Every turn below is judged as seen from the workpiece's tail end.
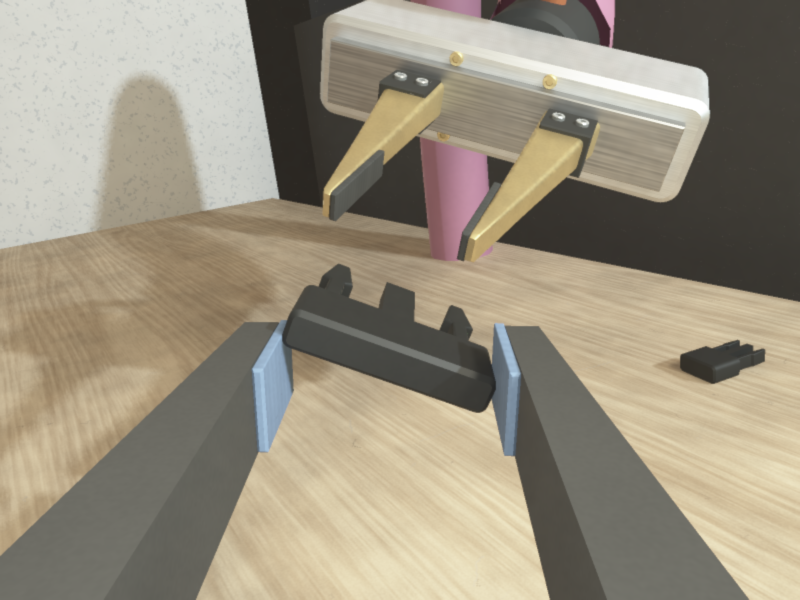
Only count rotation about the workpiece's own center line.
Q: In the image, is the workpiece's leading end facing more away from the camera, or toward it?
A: Away
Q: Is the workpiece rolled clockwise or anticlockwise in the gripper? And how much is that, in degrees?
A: 20° clockwise
